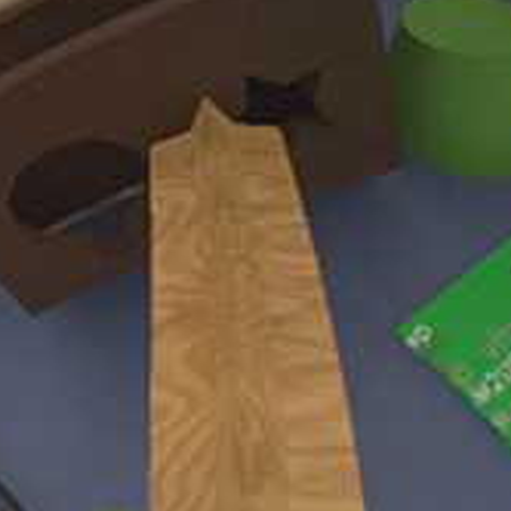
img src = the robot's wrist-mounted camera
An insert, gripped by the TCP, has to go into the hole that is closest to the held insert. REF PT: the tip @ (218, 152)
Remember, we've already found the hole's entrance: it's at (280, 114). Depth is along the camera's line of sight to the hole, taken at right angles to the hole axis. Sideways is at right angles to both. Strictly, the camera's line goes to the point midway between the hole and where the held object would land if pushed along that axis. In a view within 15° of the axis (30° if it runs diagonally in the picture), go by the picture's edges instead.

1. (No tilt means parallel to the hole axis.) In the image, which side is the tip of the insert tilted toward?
Right
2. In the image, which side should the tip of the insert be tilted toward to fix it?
Left
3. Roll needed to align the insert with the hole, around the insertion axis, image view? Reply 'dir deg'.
ccw 26
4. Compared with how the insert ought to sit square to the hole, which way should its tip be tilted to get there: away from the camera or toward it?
Toward it
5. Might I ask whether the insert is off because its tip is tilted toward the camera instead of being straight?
No
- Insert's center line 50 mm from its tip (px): (235, 275)
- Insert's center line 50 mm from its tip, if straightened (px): (297, 293)
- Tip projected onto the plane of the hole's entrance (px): (210, 140)
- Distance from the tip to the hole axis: 19 mm
